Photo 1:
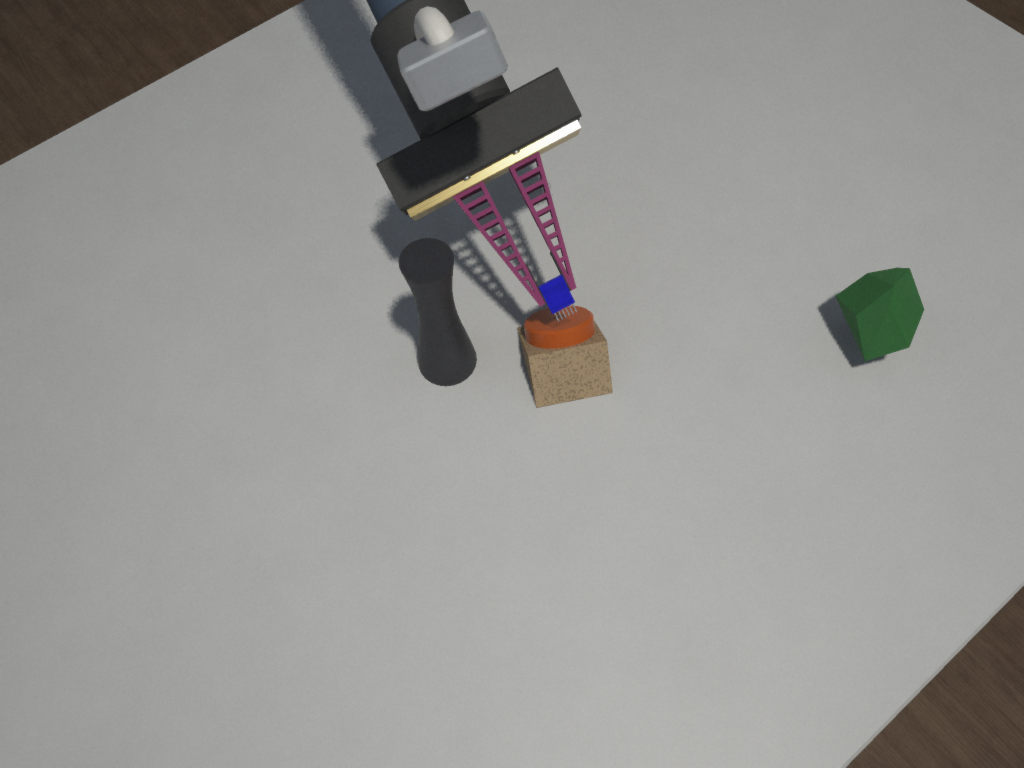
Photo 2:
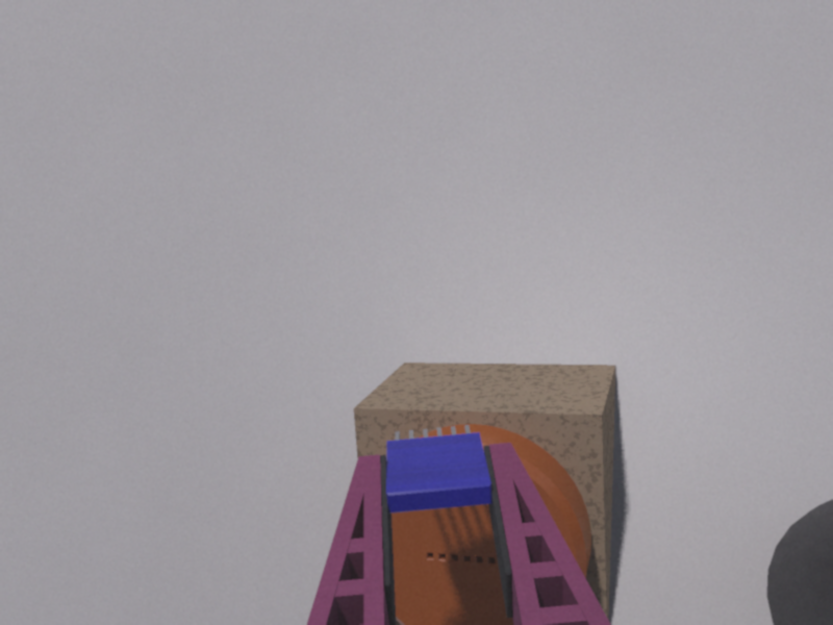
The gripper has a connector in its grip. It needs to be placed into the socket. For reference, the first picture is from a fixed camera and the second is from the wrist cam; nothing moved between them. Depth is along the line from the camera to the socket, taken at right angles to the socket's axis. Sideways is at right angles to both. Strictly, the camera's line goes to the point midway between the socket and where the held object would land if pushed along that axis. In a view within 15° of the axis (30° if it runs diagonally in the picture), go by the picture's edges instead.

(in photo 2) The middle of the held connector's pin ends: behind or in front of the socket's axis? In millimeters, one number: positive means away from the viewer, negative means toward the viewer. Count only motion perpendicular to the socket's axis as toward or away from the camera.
-26
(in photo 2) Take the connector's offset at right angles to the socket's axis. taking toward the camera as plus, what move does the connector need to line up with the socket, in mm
-26 mm
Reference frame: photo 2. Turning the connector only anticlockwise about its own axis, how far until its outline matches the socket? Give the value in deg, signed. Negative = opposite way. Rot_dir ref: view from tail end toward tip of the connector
-0.7
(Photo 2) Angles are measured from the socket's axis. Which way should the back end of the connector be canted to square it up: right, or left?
It should be canted left.
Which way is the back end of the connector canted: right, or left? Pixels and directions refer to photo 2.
It's canted right.
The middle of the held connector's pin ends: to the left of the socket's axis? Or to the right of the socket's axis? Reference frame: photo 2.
Left
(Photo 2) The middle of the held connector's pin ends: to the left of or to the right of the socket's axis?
Left
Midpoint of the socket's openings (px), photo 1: [559, 317]
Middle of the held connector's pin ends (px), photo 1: [567, 316]
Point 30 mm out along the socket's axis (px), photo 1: [554, 275]
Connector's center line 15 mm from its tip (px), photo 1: [557, 296]
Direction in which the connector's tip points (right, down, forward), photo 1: [0.44, 0.83, 0.34]
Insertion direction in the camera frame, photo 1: [0.15, 0.89, 0.43]
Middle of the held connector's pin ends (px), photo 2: [432, 430]
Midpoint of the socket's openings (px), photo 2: [460, 558]
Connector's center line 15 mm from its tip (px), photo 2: [436, 467]
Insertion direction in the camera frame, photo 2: [0.27, -0.21, 0.94]
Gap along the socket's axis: 12 mm
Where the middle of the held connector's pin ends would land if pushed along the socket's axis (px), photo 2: [448, 410]
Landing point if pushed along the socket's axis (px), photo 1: [570, 333]
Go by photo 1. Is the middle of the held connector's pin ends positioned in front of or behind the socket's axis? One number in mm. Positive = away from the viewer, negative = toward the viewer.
-31
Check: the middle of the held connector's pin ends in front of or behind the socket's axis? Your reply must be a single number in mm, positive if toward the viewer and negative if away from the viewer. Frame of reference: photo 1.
31
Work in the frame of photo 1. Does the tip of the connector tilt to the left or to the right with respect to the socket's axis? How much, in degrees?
17.9° right
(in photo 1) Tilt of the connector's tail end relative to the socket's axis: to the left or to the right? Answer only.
Left
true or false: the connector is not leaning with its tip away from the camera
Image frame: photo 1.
true
